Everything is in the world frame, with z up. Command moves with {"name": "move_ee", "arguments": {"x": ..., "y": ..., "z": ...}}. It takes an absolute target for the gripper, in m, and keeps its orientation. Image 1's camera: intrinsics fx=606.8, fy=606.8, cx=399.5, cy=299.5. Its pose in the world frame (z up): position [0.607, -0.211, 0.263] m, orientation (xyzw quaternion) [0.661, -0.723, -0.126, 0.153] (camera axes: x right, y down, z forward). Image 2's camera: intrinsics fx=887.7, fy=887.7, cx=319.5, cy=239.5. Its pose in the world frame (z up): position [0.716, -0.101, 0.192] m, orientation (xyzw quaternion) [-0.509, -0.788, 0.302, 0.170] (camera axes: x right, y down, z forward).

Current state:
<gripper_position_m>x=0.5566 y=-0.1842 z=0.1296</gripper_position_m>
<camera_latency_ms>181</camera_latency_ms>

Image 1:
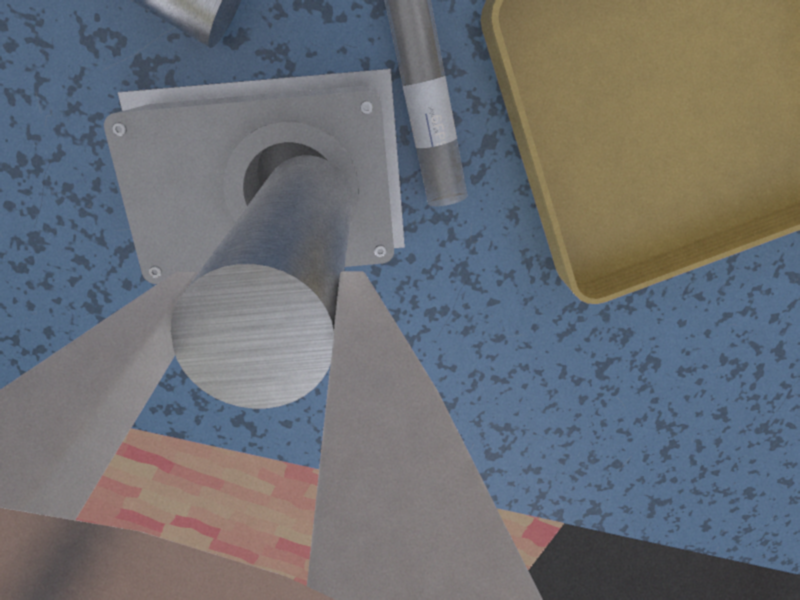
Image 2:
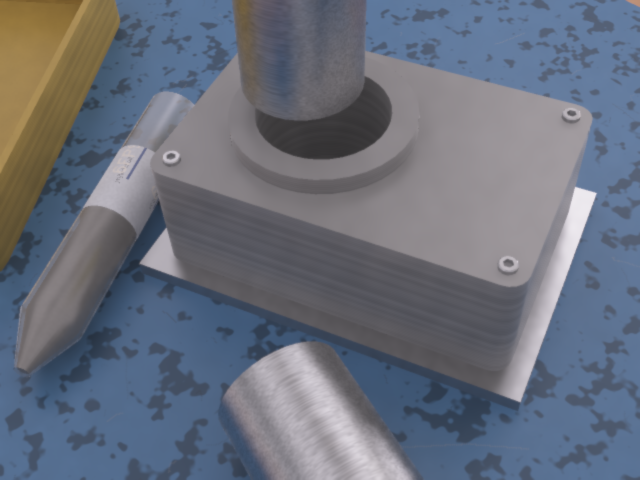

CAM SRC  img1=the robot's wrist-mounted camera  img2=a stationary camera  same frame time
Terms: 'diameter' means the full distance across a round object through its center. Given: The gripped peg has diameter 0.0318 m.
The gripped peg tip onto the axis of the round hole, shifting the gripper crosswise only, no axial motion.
{"name": "move_ee", "arguments": {"x": 0.5588, "y": -0.1776, "z": 0.1296}}
